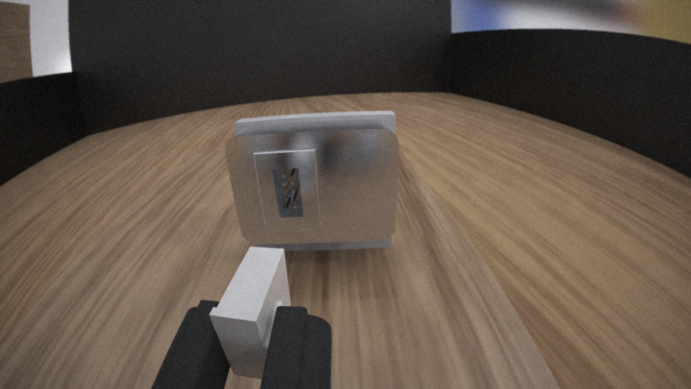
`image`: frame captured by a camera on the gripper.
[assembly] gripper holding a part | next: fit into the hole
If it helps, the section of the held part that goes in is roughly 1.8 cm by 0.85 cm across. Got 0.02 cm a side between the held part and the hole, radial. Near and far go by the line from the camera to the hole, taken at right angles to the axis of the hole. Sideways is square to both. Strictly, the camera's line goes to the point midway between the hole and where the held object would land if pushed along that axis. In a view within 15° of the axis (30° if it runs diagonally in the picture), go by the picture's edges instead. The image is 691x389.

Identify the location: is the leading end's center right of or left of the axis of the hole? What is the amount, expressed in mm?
Right, 2.8 mm
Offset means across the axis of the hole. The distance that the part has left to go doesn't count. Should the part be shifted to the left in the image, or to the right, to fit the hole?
It should be shifted to the left.
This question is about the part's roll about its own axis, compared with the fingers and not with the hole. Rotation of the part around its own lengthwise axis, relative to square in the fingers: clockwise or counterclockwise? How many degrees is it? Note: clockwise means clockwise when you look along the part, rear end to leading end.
Clockwise, 0.1°
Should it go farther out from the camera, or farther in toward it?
Farther in toward the camera, 6.4 mm.
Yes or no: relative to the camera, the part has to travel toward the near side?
Yes
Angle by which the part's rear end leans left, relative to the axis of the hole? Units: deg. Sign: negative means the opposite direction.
+3.8
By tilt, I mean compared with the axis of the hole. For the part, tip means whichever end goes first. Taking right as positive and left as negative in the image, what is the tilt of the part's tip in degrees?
3.8°
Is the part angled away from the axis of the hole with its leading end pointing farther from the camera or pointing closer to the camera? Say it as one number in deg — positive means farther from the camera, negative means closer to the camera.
+0.7
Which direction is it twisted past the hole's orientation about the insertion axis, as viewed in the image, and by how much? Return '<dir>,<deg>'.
clockwise,2.6
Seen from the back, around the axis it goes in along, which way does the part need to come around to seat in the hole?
Counterclockwise
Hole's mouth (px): [288, 193]
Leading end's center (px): [271, 276]
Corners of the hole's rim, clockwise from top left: [272, 169], [298, 168], [303, 216], [279, 217]
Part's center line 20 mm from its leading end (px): [249, 335]
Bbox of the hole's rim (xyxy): [272, 168, 303, 217]
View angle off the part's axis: 41.9°
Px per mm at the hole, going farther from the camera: 2.6
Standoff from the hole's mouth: 35.0 mm
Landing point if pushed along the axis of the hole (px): [290, 211]
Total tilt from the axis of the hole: 3.9°
